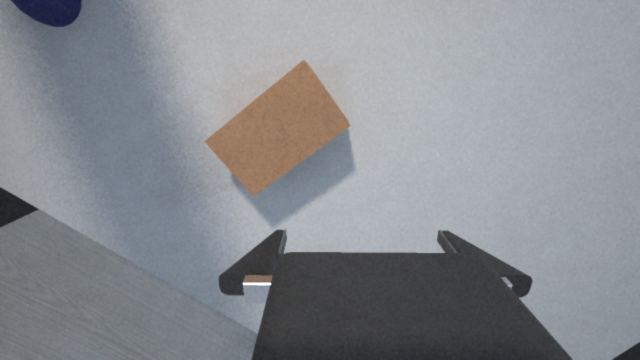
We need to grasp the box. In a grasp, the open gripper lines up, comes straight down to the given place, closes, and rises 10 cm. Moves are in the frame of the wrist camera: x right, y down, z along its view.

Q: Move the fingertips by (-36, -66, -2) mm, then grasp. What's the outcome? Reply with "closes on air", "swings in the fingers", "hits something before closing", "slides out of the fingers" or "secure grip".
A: secure grip
